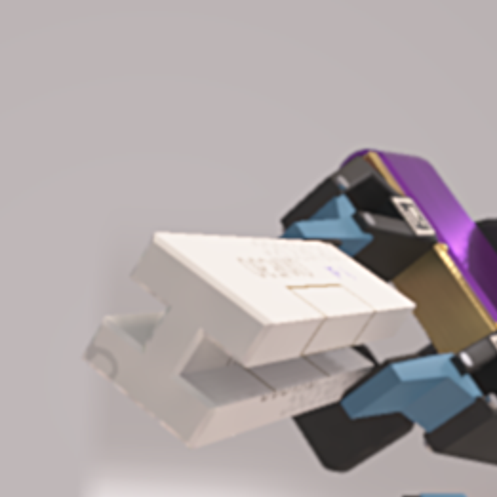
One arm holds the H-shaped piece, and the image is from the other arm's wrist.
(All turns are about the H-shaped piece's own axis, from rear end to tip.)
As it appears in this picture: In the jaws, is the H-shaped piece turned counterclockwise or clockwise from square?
counterclockwise
